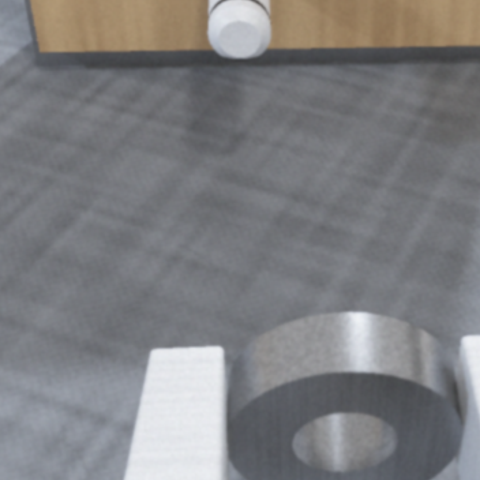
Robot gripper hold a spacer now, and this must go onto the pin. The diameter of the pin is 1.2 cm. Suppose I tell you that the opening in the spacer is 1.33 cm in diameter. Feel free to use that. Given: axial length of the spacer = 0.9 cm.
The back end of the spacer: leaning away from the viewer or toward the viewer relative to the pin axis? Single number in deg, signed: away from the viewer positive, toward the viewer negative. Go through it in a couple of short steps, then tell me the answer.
Leading end at (342, 383)
10 mm back along its center line: (345, 447)
If it were straight, that would be at (348, 442)
The difference has a component of 5.0 px away from the viewer
At about 5.04 px/mm, that's 5.0 / 5.04 = 1.0 mm
Its back end leans asin(1.0 / 10) = 6° that way, so its leading end points toward the viewer
Answer: +6
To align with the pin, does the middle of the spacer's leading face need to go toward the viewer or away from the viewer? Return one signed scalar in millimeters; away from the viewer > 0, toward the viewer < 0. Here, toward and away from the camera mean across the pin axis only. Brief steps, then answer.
Leading end at (342, 383), pin at (239, 39)
Gap along the axis ≈ 88.9 mm
Pushed straight on, it lands at (307, 42)
Its miss has a component of 5.2 px away from the viewer
Scale that way ≈ 4.58 px/mm
Offset = 5.2 / 4.58 = 1.1 mm
Answer: -1.1
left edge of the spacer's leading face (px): (228, 388)
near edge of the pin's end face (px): (238, 20)
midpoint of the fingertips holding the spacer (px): (342, 392)
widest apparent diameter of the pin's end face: 42 px
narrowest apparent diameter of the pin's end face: 36 px
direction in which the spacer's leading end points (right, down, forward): [-0.08, -0.73, 0.68]
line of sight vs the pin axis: 30°
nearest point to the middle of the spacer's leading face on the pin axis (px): (243, 384)
